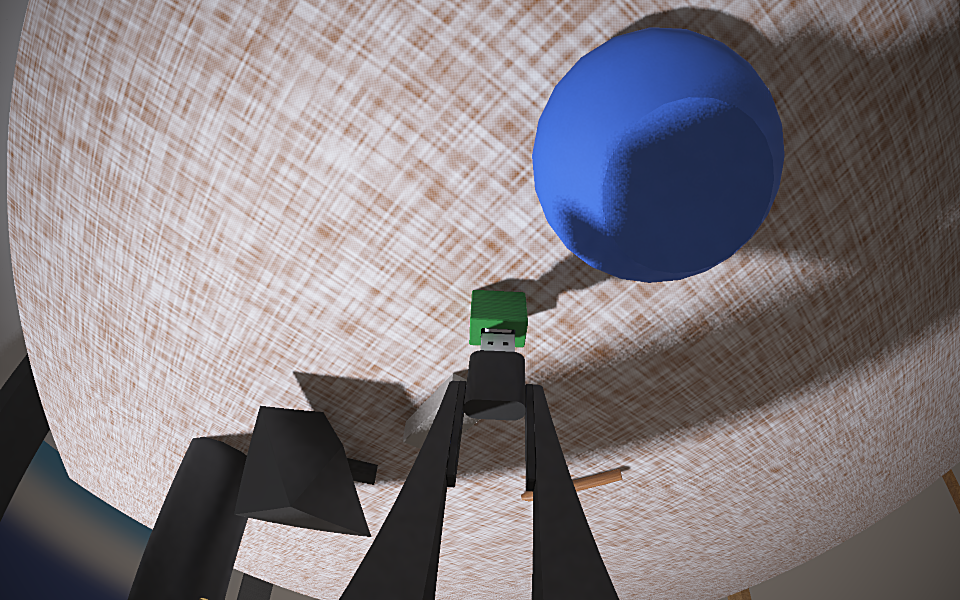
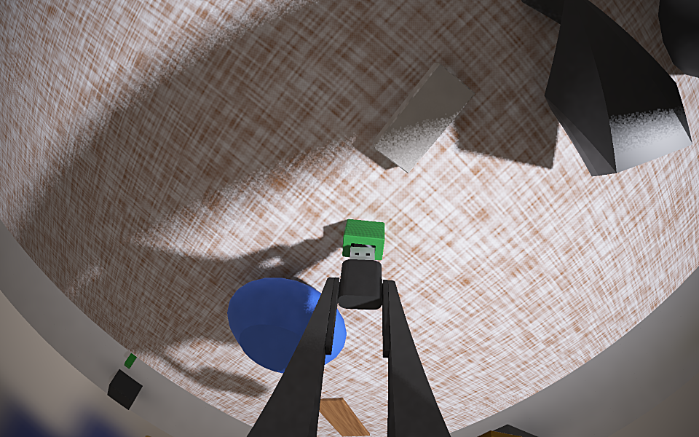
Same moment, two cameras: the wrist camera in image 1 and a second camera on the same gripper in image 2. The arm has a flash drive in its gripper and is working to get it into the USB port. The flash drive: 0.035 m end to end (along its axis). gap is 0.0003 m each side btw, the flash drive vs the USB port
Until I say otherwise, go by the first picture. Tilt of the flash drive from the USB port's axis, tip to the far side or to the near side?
Far side
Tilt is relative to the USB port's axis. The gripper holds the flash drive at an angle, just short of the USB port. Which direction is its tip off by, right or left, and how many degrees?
Right, 2 degrees
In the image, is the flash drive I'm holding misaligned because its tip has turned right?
Yes
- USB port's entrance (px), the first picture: (498, 333)
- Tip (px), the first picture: (498, 338)
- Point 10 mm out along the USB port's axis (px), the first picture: (498, 353)
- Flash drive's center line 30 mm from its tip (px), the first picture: (495, 398)
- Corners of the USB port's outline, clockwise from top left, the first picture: (481, 327), (515, 329), (514, 339), (480, 338)
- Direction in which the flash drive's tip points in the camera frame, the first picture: [0.06, -0.54, 0.84]
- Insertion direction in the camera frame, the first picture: [0.02, -0.61, 0.79]
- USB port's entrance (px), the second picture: (363, 248)
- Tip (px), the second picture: (362, 250)
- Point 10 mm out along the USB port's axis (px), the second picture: (361, 259)
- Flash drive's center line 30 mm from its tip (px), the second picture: (360, 293)
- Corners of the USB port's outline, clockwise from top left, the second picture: (351, 243), (375, 245), (374, 253), (350, 251)
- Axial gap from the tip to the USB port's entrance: 0.002 m
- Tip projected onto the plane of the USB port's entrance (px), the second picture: (362, 248)
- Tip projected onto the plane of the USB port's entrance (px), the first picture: (498, 334)
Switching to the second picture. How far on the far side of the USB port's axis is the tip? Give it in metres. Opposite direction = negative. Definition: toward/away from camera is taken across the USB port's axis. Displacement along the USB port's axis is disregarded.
0.000
